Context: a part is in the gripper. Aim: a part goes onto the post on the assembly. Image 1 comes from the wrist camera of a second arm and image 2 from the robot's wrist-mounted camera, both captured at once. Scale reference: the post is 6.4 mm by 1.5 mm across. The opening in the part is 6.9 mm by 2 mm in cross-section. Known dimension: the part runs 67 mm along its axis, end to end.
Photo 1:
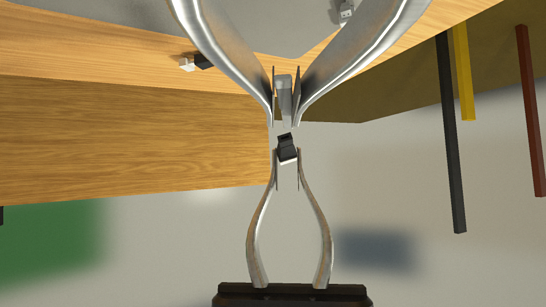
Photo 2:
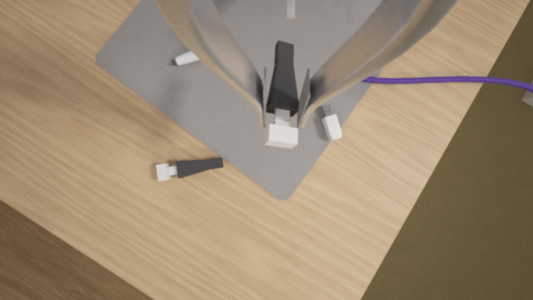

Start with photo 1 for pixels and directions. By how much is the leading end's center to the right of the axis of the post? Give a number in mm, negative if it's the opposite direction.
-3
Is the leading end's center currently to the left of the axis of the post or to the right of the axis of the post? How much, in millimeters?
Left, 3 mm
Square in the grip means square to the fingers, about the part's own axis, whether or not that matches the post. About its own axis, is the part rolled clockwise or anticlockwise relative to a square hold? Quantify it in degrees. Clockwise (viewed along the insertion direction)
Clockwise, 17 degrees
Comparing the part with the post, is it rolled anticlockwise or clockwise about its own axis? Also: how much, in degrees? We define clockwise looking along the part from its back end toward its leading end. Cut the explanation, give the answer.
Clockwise, 17 degrees
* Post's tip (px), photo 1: [288, 127]
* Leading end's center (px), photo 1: [284, 137]
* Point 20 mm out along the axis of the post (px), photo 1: [289, 137]
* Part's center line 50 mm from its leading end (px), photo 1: [286, 154]
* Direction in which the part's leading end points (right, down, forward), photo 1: [-0.08, -0.26, -0.96]
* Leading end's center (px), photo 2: [284, 45]
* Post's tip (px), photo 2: [290, 18]
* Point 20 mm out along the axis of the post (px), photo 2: [290, 43]
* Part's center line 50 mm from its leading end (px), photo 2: [281, 116]
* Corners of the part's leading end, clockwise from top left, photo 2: [278, 39], [294, 44], [290, 50], [274, 46]
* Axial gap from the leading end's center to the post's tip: 21 mm
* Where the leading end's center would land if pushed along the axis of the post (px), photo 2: [284, 19]
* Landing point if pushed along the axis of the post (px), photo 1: [283, 127]
